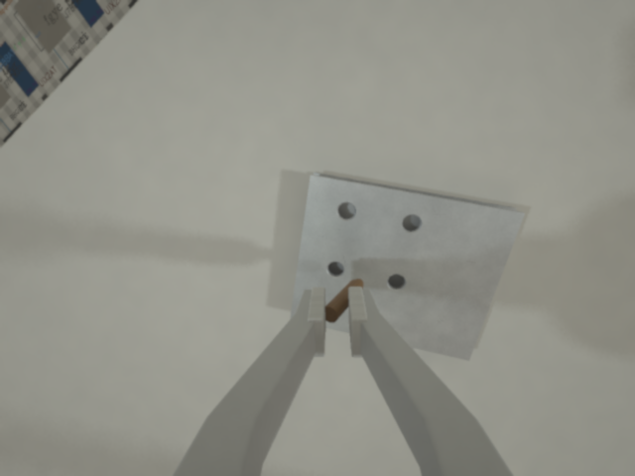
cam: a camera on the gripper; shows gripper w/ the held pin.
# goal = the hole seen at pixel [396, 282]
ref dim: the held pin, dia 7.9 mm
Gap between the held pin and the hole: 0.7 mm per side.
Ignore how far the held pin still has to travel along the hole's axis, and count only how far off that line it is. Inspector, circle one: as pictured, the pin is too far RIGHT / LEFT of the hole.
Left

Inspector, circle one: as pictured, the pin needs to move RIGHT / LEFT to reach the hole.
Right

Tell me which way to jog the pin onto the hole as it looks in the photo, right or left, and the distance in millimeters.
Right, 20 millimeters

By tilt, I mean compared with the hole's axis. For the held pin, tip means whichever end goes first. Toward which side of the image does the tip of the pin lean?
Right

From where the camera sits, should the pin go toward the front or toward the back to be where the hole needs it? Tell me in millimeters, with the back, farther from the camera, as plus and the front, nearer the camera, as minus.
+7 mm

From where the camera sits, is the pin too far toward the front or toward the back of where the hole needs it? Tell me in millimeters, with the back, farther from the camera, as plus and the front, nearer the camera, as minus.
-7 mm

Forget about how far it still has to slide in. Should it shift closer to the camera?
No
